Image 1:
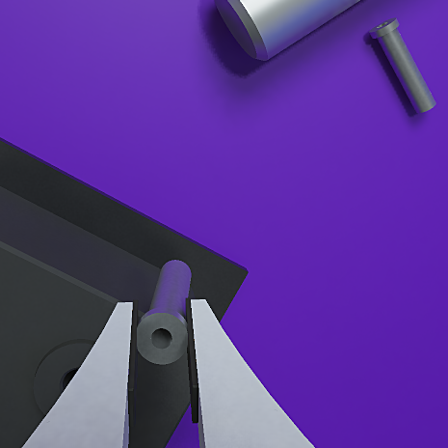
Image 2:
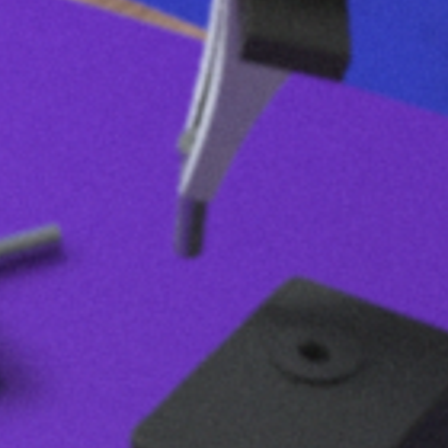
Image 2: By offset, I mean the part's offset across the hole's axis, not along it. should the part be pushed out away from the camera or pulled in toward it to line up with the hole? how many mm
pulled in toward the camera, 17.7 mm
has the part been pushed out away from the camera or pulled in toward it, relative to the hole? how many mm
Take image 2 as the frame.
pushed out away from the camera, 17.7 mm
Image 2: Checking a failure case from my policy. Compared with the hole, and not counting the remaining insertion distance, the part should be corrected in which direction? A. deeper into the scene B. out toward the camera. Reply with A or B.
B
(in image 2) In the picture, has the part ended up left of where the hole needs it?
Yes
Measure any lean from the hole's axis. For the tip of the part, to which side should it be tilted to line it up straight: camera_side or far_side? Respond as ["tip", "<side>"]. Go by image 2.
["tip", "camera_side"]
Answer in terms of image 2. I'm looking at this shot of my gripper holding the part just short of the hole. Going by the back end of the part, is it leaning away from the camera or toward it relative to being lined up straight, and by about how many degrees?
Toward the camera, 10.4°
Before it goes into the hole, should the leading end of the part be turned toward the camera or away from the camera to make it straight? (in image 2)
toward
